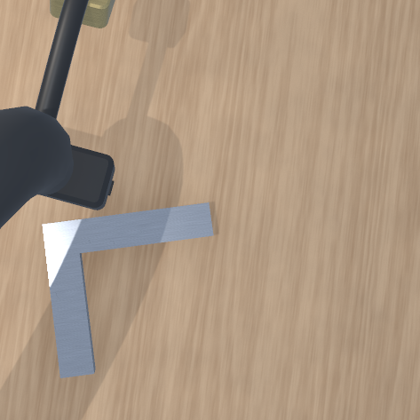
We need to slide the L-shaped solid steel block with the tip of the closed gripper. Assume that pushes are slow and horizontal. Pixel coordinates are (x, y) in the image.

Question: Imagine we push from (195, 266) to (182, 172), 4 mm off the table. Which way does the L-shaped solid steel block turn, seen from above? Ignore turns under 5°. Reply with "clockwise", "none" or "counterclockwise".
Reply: counterclockwise
